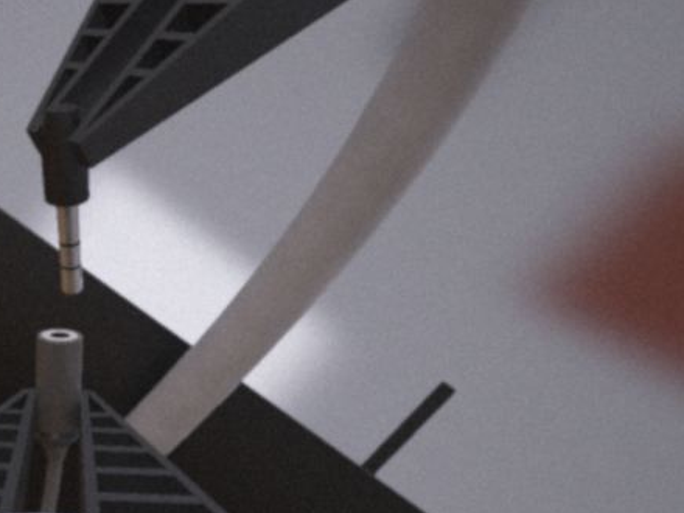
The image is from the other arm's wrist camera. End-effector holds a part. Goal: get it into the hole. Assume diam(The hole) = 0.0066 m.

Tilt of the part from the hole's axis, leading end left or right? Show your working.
Leading end at (72, 290)
50 mm back along its center line: (62, 122)
If it were straight, that would be at (79, 116)
The difference has a component of 15.8 px left
At about 3.74 px/mm, that's 15.8 / 3.74 = 4.2 mm
Its back end leans asin(4.2 / 50) = 5° that way, so its leading end points right
Final answer: Right
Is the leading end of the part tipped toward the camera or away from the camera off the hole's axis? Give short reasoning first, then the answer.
If it were straight, the part would be seen about 78° from end-on
It's seen about 58° from end-on
Its back end leans 78 - 58 = 20° toward the camera, so its leading end points away from the camera
Final answer: Away
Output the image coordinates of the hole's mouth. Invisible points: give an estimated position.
(59, 335)
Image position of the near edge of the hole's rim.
(59, 338)
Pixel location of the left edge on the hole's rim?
(49, 334)
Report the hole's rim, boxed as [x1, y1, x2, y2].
[49, 332, 70, 338]
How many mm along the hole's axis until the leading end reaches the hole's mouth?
14.7 mm
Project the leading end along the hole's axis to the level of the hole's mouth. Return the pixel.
(70, 336)
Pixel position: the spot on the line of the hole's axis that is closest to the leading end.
(61, 289)
